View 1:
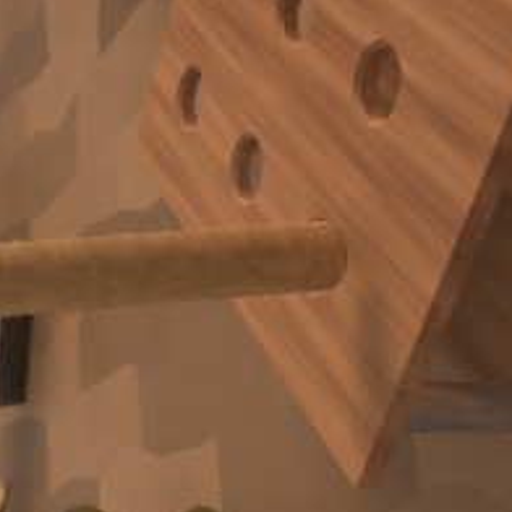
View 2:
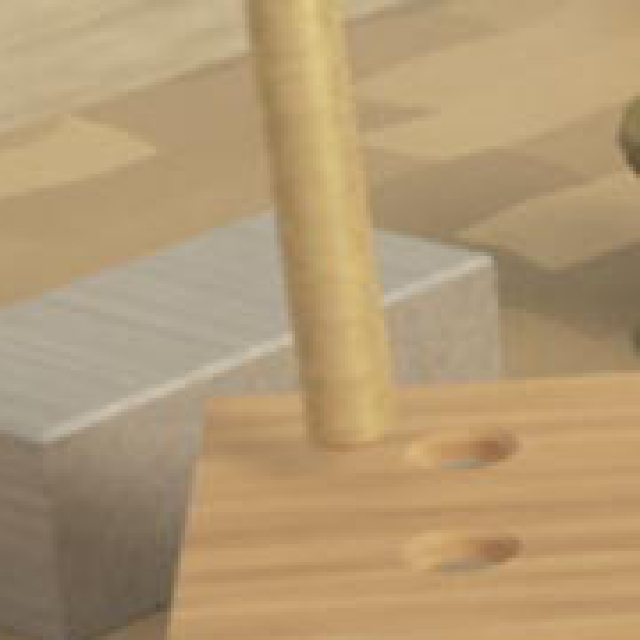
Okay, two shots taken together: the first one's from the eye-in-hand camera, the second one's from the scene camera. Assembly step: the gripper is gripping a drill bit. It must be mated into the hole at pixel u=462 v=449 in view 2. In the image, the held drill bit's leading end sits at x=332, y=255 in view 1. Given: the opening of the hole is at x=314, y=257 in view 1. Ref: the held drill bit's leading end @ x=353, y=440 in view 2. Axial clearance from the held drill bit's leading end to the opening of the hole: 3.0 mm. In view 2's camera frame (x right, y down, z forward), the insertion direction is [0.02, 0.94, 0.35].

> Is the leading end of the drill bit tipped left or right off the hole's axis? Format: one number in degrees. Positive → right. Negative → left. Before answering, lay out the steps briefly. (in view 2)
Leading end at x=353, y=440
20 mm back along its center line: x=314, y=166
If it were straight, that would be at x=331, y=171
The difference has a component of 16.6 px left
At about 14.58 px/mm, that's 16.6 / 14.58 = 1.1 mm
Its back end leans asin(1.1 / 20) = 3° that way, so its leading end points right
Answer: 3
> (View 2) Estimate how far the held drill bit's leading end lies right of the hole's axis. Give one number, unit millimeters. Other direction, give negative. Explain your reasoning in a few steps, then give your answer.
Leading end at x=353, y=440, hole at x=462, y=449
Gap along the axis ≈ 3.0 mm
Pushed straight in, it lands at x=357, y=479
Its miss has a component of 107.6 px left
Scale that way ≈ 14.09 px/mm
Offset = 107.6 / 14.09 = 7.6 mm
Answer: -7.6
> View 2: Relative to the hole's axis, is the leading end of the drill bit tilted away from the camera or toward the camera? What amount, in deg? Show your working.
If it were straight, the drill bit would be seen about 69° from end-on
It's seen about 74° from end-on
Its back end leans 74 - 69 = 5° away from the camera, so its leading end points toward the camera
Answer: Toward, 5°
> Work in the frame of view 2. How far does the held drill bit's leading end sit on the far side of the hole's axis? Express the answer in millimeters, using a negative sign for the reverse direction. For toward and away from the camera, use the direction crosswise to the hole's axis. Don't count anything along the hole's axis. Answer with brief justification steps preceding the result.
View 2: leading end at x=353, y=440, hole at x=462, y=449
View 1: leading end at x=332, y=255, hole at x=314, y=257
Let g be the gap along the axis, d the offset away from view 2's camera, and s the offset to the right in view 2
s ≈ -7.6 mm
In view 2 it looks 1.2 mm out along the axis: 0.93 g + 0.36 d = 1.2
In view 1 it looks -0.3 mm across the axis (down is positive): 0.89 d - 0.46 s = -0.3
Solving: g = 2.9 mm, d = -4.3 mm
Answer: -4.3
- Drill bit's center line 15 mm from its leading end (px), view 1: x=181, y=266
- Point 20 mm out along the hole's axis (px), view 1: x=124, y=248
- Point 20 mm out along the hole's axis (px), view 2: x=442, y=186
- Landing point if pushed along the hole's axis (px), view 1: x=362, y=256
